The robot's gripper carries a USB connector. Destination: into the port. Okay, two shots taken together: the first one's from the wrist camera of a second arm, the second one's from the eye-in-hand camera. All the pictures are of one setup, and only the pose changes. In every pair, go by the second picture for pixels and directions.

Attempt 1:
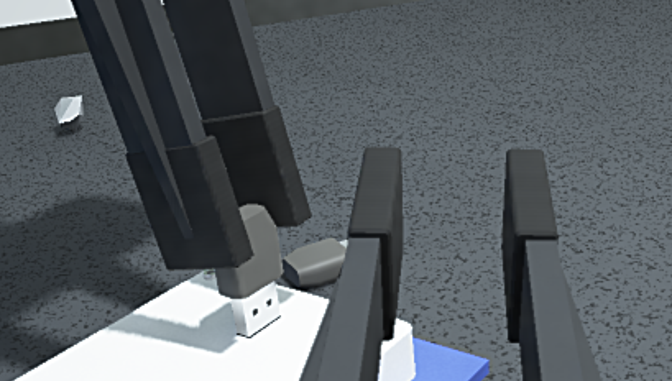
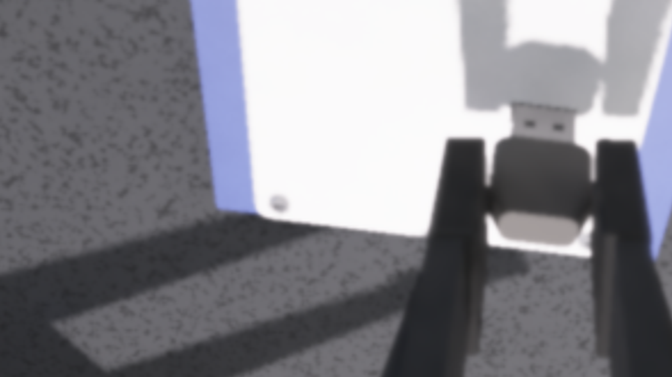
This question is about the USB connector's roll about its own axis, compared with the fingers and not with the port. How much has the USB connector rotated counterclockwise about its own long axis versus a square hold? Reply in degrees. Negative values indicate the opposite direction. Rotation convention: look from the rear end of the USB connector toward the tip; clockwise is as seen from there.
-7
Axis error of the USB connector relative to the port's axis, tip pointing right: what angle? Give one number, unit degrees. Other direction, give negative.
0
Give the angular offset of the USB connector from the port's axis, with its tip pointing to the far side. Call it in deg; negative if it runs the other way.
0
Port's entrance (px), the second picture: (543, 116)
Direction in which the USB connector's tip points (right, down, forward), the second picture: [0.04, -0.69, 0.72]

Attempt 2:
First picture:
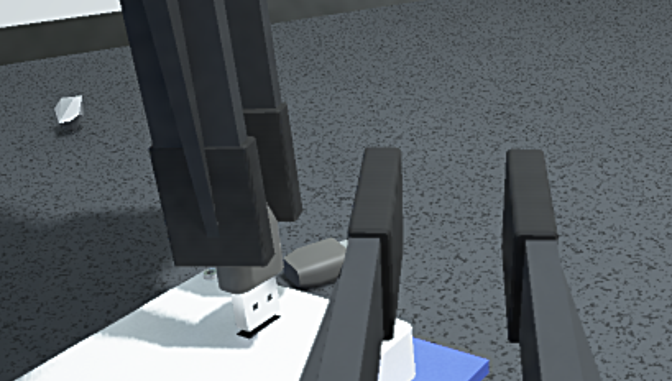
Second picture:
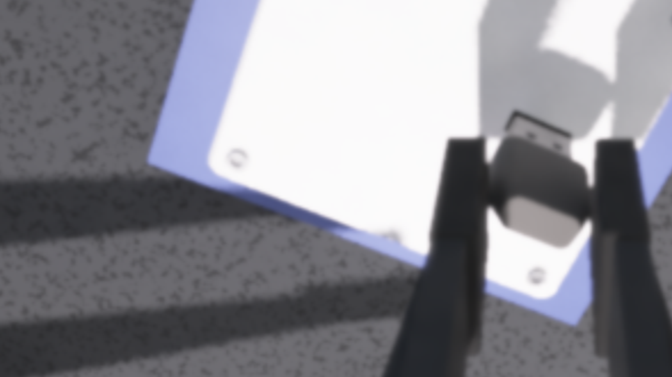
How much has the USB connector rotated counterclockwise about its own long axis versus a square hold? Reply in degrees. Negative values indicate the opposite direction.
-25
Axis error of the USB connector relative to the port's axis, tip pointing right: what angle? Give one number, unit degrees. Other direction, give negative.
0
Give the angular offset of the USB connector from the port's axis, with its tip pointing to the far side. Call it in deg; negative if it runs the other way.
0
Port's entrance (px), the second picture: (538, 132)
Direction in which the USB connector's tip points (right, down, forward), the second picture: [0.01, -0.55, 0.84]

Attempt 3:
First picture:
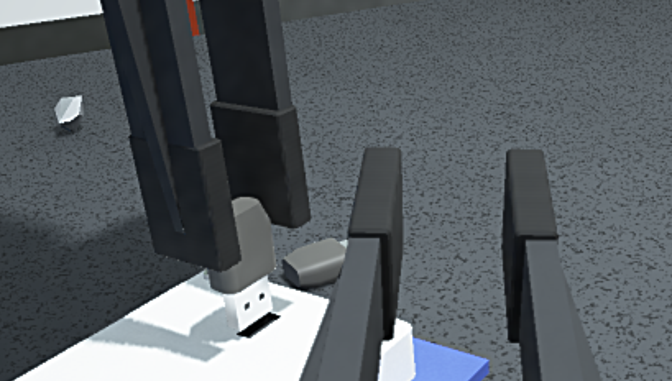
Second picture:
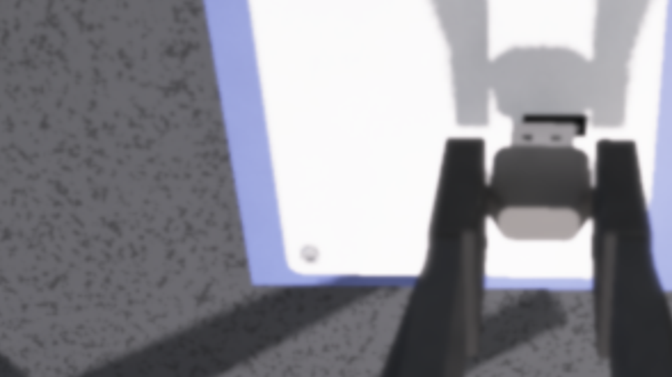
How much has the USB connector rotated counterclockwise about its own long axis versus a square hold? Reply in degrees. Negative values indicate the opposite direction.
0
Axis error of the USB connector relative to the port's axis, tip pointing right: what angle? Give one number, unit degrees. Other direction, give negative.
1
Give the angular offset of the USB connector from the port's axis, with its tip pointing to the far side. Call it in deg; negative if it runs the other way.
-3
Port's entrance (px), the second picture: (555, 126)
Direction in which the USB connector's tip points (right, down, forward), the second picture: [0.03, -0.57, 0.82]

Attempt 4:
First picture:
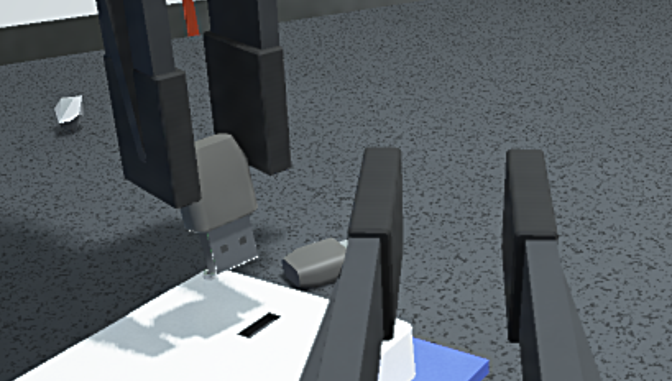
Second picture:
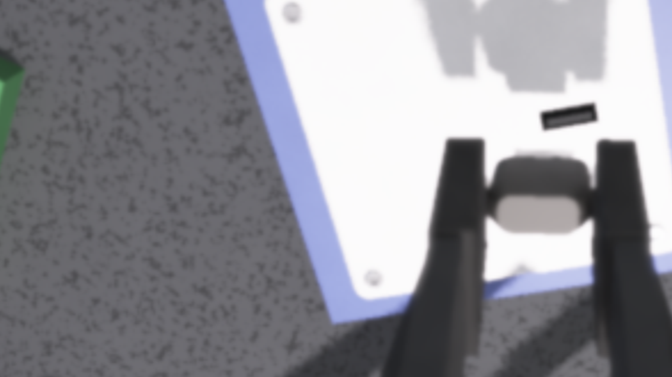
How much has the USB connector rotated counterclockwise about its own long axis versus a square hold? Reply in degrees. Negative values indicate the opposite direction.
0
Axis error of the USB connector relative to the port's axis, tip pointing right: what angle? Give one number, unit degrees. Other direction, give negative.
1
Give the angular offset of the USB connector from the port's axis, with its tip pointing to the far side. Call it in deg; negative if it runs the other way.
5
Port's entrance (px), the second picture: (568, 116)
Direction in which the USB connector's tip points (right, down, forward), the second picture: [0.05, -0.37, 0.93]

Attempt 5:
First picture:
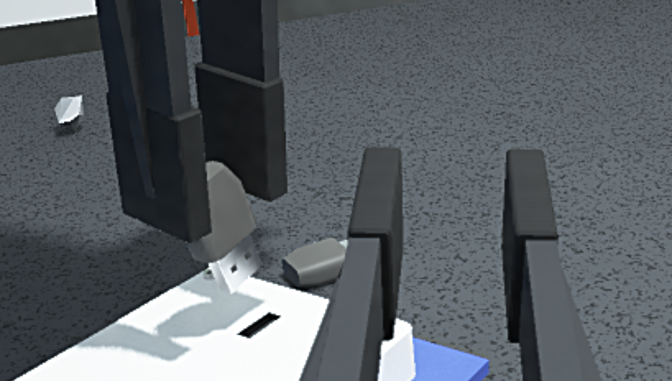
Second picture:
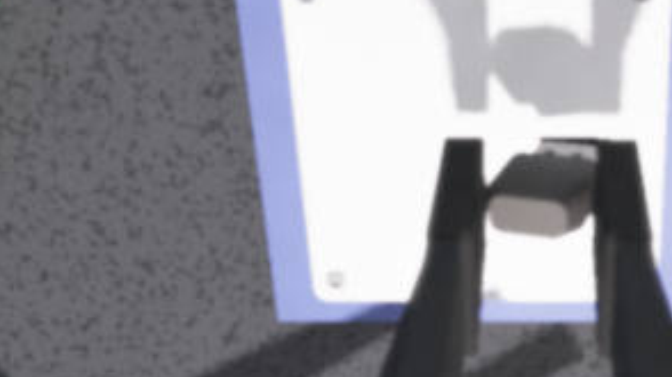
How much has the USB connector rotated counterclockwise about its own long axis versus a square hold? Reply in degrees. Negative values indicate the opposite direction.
0
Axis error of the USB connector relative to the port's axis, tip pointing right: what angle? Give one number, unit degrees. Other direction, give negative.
14
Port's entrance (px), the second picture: (569, 147)
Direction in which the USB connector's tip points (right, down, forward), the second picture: [0.27, -0.41, 0.87]

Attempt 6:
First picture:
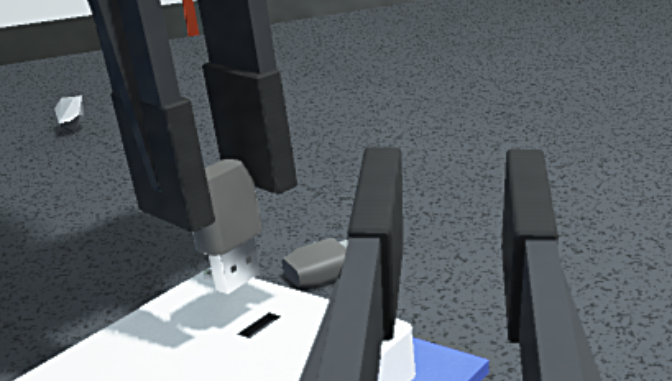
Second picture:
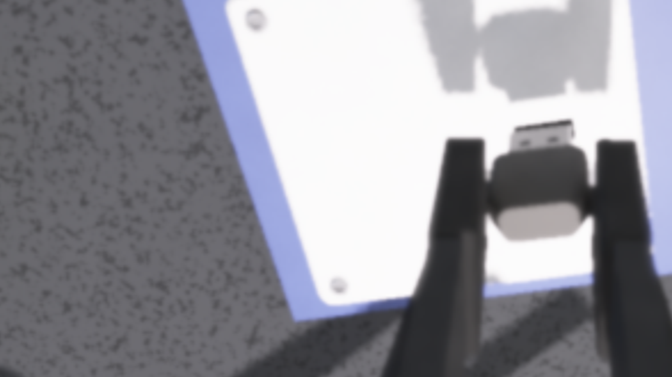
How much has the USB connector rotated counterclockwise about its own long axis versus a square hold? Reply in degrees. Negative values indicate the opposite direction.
8
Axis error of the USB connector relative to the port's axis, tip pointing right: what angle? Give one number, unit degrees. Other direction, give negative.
1
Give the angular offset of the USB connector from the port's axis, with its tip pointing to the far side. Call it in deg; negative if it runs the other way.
0
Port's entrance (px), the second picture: (544, 132)
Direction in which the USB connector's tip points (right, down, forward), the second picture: [0.02, -0.53, 0.85]
